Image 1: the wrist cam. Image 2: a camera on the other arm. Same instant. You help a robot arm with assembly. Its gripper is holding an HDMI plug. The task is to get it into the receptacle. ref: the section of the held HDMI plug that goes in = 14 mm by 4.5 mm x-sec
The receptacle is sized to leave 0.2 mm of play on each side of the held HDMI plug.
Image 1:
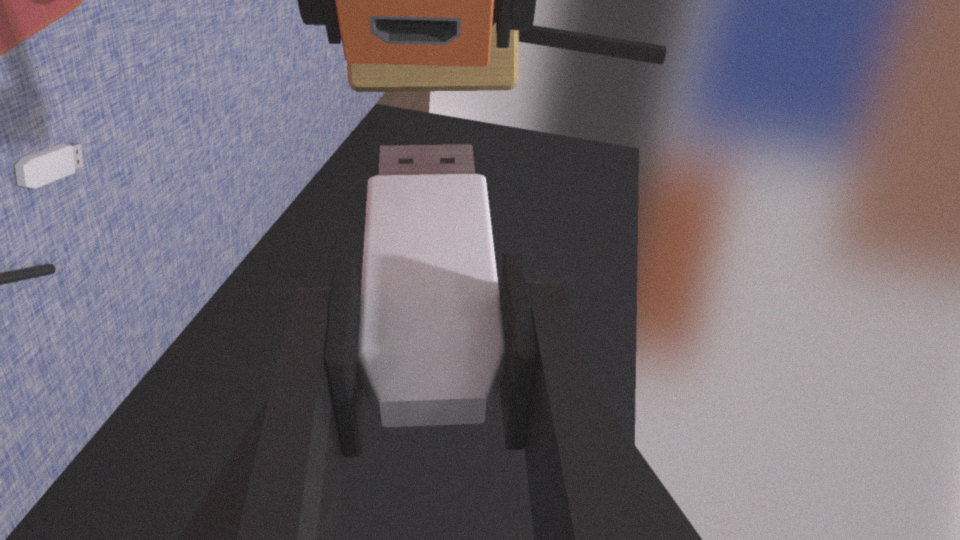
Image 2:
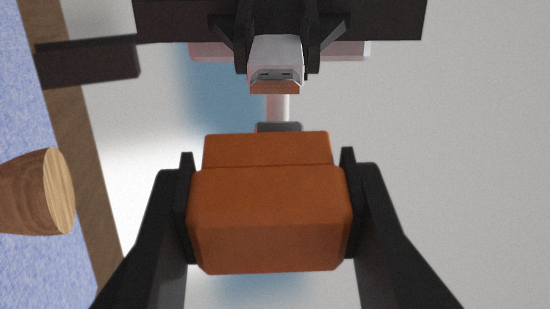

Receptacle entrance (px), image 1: (415, 30)
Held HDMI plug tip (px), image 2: (275, 87)
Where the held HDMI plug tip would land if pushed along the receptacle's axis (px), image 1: (431, 28)
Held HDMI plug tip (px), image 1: (426, 156)
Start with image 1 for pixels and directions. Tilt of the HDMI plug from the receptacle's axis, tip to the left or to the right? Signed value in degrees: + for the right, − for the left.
-2.0
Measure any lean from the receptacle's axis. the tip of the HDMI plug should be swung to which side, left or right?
right
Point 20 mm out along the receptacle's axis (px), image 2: (265, 104)
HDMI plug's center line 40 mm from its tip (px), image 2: (277, 46)
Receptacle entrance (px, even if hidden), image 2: (267, 159)
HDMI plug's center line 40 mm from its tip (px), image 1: (432, 362)
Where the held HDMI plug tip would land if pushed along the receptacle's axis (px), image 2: (279, 160)
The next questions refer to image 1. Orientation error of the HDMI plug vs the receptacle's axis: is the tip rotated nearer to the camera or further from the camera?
Further
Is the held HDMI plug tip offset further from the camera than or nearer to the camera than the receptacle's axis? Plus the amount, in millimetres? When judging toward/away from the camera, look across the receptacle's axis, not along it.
Nearer, 0.7 mm
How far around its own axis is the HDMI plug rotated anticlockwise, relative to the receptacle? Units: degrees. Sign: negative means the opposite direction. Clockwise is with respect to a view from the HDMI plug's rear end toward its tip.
-0.1
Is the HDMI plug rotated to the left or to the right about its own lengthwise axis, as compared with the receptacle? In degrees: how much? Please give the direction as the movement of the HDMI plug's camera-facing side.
Right, 0.1°
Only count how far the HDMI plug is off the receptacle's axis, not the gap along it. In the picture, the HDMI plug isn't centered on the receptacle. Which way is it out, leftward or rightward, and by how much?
Rightward, 2.7 mm
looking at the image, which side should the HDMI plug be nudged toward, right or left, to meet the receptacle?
left
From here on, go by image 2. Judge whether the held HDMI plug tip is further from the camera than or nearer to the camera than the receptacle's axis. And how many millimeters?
Further, 0.6 mm
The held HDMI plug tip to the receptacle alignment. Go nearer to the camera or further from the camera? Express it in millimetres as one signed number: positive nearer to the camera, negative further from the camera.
+0.6
